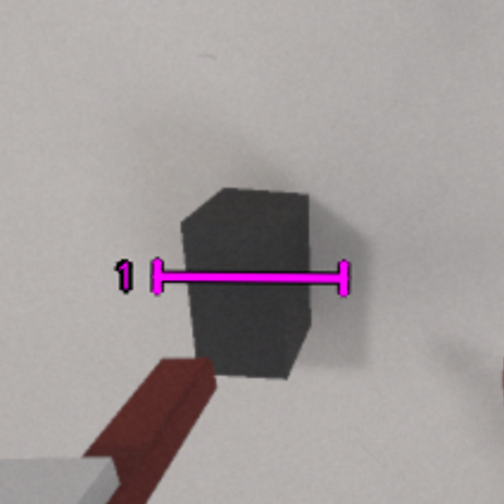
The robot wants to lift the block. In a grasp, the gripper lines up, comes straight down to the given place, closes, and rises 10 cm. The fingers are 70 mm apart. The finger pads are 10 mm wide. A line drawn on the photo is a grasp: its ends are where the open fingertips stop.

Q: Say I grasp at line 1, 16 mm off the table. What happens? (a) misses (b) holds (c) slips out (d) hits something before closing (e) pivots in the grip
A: b
